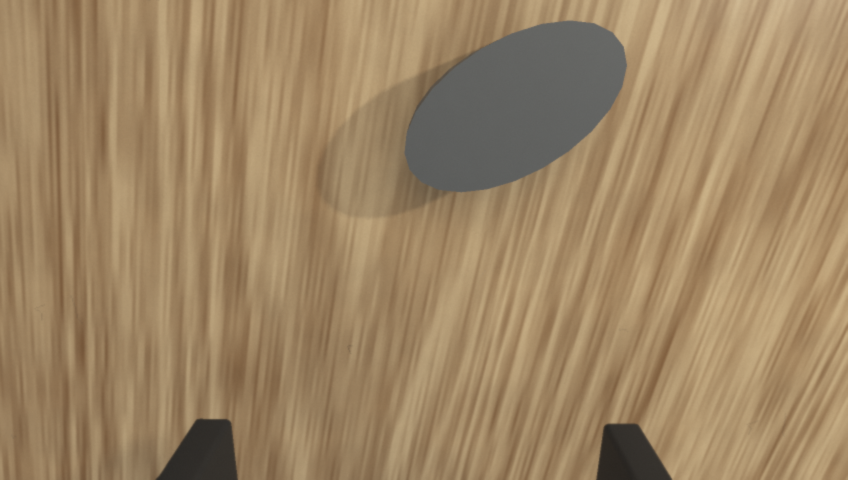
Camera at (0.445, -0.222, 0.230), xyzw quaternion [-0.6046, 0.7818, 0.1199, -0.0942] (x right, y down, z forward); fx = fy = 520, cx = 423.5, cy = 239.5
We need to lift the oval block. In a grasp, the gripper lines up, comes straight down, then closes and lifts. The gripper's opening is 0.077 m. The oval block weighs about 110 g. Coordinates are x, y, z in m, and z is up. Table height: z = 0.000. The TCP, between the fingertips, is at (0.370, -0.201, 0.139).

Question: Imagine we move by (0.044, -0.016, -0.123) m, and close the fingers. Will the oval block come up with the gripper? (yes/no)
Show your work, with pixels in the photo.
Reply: Open fingertips: (337, 153) and (524, 156)
Their height above the table: 0.015 m
Way in: a finger hits the oval block at (555, 139).
Answer: no
